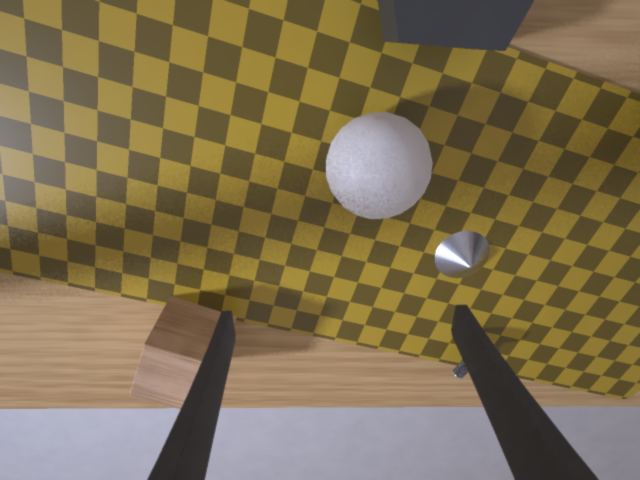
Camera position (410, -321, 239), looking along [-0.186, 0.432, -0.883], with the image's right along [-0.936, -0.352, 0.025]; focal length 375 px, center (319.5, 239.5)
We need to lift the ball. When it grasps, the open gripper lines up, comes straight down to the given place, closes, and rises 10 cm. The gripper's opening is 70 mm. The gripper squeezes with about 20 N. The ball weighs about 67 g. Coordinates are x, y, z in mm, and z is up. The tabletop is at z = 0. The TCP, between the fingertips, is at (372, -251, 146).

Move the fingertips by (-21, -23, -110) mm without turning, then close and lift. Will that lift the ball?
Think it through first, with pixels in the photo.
Open fingertips: (316, 172) and (441, 169)
Their height above the table: 36 mm
Way in: clear.
The fingers overlap it by 23 mm from their tips.
Width at the pads: 57 mm
Once gripped, the pads press on it about 10° from head-on.
Weight: about 67 g
Center of mass: (377, 166), 0 mm horizontally from the middle of where it's gripped
The pads can hold that.
Answer: Yes

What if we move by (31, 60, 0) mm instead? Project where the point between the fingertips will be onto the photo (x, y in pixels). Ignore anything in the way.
(206, 417)

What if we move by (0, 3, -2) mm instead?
(340, 322)

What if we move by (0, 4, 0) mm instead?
(339, 329)

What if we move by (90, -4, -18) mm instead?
(79, 199)
